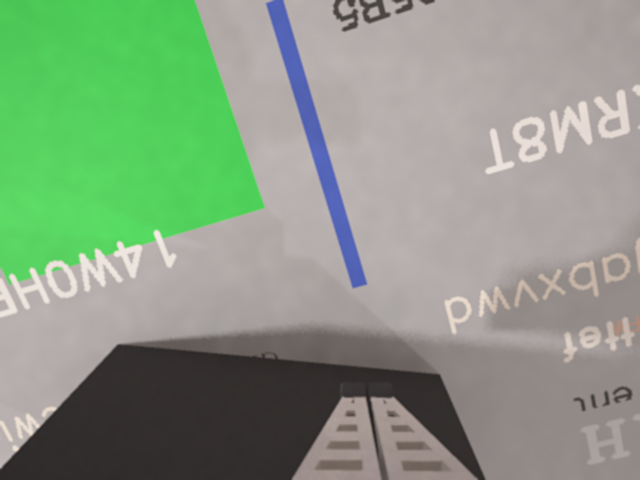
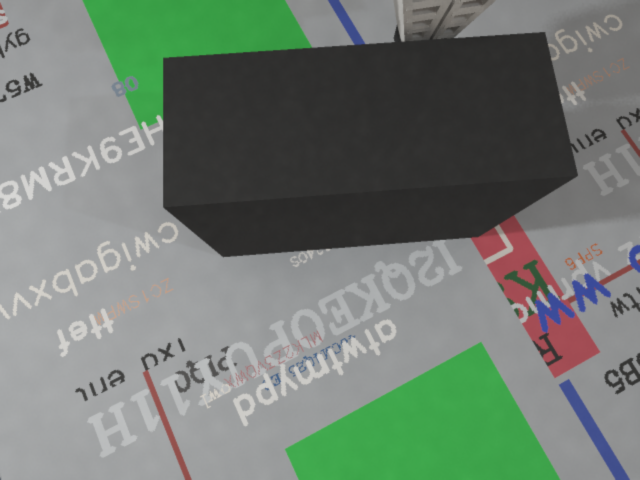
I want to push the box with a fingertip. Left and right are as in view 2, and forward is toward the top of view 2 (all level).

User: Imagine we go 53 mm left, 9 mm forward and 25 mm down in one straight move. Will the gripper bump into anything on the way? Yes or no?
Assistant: No
